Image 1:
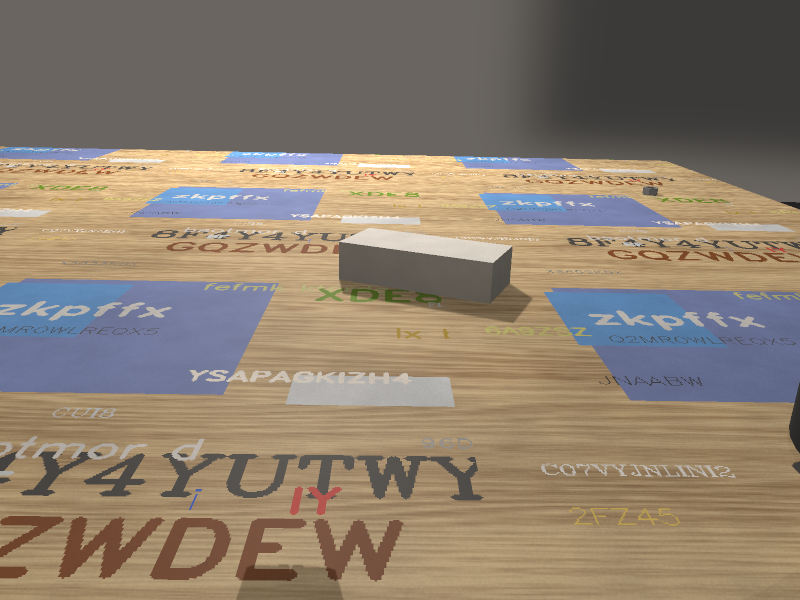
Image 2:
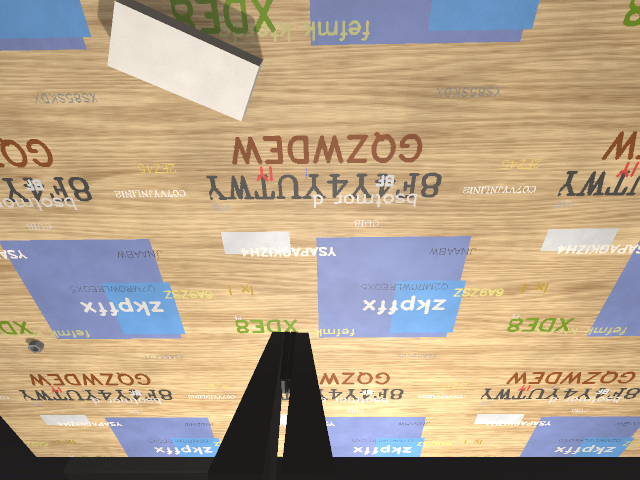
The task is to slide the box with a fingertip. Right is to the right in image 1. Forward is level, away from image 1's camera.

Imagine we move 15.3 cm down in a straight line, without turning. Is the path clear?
Yes
